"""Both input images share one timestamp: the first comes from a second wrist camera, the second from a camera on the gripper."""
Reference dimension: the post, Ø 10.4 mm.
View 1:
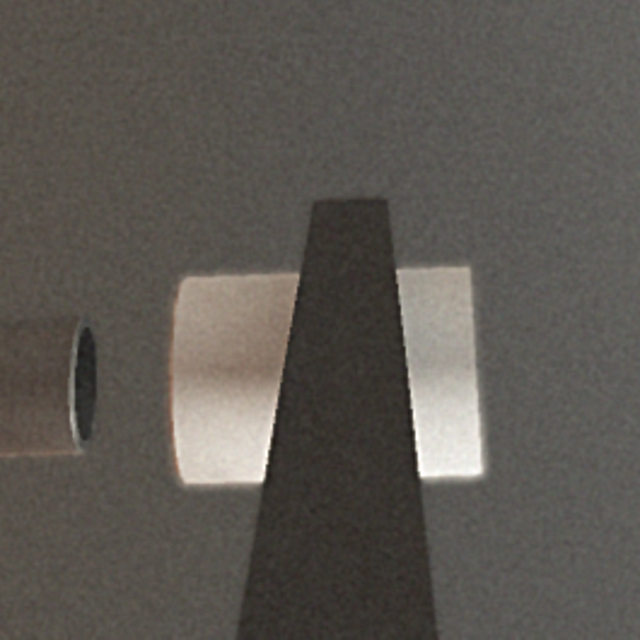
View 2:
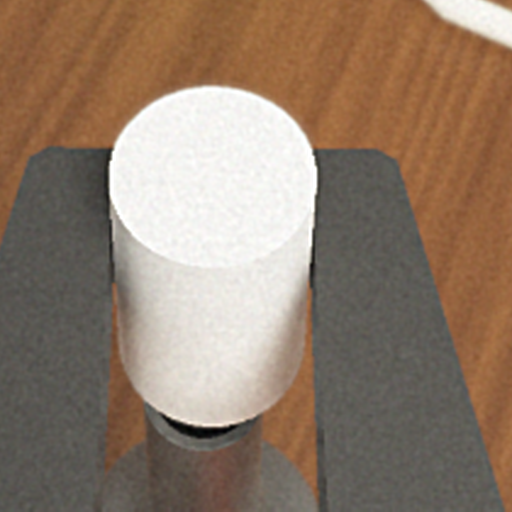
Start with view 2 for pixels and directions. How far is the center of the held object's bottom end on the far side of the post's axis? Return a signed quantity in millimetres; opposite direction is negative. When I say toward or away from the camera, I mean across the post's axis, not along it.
0.5
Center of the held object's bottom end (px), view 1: (183, 378)
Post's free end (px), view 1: (86, 383)
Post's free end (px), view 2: (203, 389)
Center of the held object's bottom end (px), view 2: (211, 337)
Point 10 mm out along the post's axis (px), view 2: (203, 327)
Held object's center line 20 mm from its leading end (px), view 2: (212, 197)
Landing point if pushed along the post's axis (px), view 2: (211, 384)
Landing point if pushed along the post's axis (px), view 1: (88, 382)
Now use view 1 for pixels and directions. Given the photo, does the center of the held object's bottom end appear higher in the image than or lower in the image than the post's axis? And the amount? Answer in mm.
Higher, 0.1 mm
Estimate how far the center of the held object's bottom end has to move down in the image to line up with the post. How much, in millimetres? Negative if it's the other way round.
0.1
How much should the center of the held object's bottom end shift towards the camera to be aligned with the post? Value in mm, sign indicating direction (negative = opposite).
0.8
